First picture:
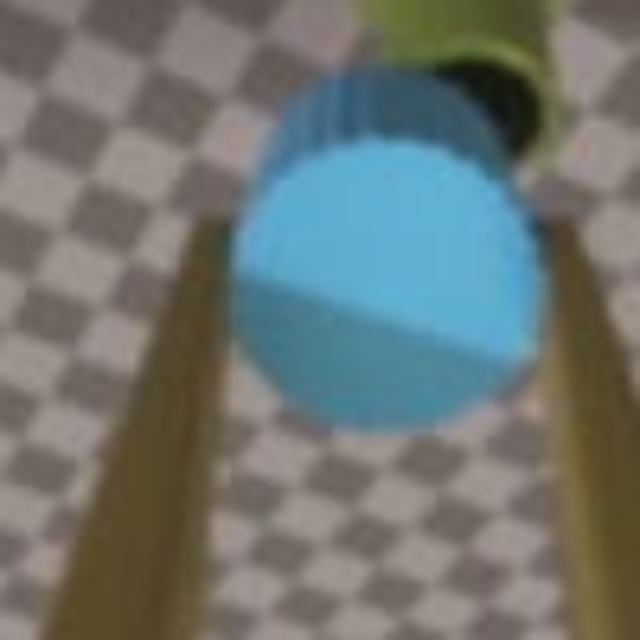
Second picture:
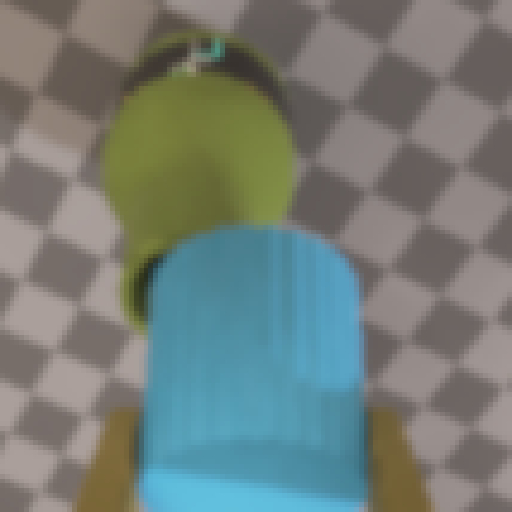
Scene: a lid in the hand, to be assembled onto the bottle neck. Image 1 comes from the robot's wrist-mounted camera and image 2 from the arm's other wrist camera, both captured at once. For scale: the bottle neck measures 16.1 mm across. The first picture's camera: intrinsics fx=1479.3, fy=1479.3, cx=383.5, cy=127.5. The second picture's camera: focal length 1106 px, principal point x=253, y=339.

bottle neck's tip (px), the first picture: x=471, y=117
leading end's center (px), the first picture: x=382, y=191
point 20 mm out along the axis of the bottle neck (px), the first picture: x=483, y=266
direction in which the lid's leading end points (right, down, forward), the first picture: [-0.01, -0.24, 0.97]
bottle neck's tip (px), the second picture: x=187, y=297
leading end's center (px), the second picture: x=254, y=291
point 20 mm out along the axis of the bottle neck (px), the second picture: x=177, y=399
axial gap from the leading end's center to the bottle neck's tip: 0.55 cm
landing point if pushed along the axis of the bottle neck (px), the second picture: x=254, y=266
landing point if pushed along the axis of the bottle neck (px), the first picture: x=382, y=153
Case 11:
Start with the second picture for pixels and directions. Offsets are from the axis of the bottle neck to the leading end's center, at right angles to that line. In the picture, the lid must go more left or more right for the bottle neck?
More left
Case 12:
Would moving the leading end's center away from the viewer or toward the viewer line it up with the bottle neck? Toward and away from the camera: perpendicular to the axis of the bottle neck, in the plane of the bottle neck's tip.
away
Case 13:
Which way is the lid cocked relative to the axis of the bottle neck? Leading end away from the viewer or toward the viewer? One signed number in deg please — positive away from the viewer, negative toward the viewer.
-22
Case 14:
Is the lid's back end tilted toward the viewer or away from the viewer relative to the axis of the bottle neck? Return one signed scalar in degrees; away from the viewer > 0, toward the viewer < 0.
22
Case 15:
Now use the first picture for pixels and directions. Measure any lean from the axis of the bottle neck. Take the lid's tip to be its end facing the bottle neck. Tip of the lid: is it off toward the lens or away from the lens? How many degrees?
Away from the lens, 22°
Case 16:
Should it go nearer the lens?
Yes
